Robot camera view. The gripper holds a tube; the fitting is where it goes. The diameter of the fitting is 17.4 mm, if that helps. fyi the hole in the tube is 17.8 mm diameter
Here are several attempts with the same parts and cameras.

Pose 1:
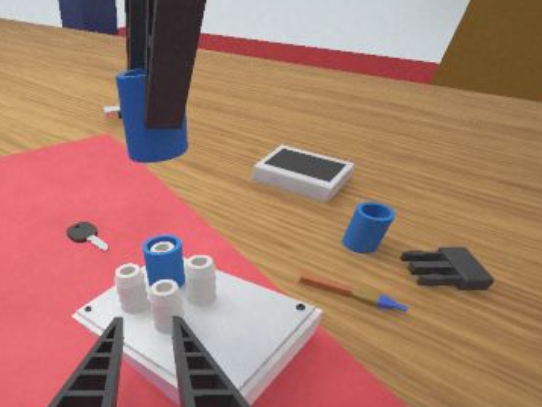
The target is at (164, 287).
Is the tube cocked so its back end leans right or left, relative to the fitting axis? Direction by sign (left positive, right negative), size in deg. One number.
-1

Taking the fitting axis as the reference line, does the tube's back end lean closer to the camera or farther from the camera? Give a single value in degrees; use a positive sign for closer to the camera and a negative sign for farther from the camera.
0

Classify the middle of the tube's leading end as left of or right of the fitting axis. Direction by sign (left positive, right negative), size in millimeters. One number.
-5

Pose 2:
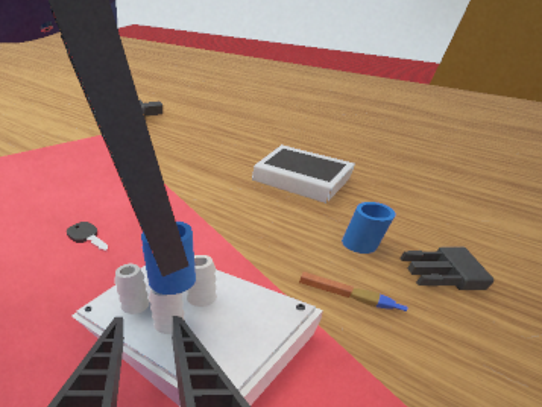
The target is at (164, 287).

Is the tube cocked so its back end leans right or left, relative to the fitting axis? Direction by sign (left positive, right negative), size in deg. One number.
0

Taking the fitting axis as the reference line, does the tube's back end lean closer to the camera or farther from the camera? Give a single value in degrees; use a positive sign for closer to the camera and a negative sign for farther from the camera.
0

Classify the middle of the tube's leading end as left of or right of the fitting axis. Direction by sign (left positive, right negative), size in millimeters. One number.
-5

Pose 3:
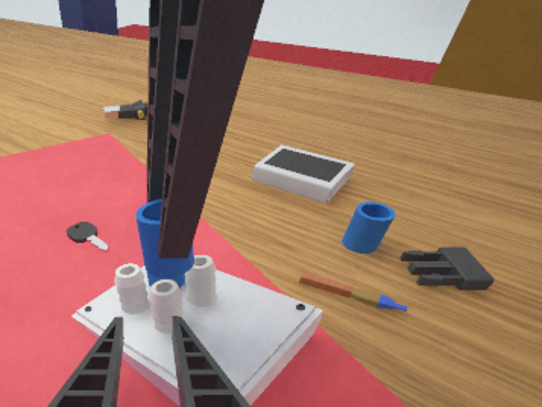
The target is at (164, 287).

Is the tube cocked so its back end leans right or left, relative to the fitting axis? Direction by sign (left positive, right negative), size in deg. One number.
0

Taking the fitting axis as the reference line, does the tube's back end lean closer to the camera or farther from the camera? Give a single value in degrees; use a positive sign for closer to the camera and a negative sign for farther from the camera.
1

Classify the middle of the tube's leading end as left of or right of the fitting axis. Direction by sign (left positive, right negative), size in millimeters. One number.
-4

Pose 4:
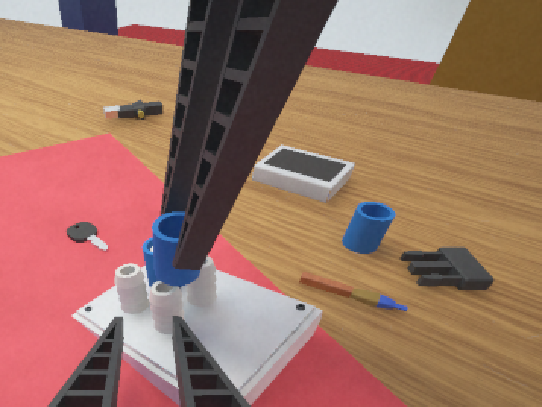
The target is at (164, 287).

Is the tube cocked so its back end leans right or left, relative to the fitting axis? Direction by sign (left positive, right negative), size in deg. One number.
-5

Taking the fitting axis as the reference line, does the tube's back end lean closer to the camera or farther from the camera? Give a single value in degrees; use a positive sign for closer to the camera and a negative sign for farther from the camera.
9

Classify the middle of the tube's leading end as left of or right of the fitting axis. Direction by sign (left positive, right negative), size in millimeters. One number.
-8

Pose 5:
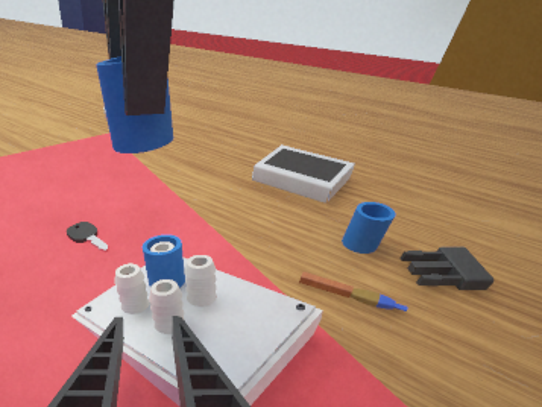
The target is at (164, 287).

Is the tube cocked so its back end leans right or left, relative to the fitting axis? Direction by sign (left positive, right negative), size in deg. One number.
0

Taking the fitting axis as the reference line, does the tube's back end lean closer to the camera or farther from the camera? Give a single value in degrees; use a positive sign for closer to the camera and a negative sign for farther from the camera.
0

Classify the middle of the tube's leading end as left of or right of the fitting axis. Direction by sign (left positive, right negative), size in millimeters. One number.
0

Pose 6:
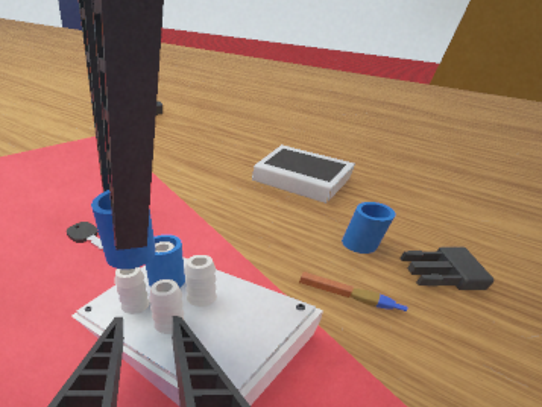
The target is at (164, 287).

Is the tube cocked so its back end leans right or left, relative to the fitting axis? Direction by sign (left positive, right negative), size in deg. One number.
0

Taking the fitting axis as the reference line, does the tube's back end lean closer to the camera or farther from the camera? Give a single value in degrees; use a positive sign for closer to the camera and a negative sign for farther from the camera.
4

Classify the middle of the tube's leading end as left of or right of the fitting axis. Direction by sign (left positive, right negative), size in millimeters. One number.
13
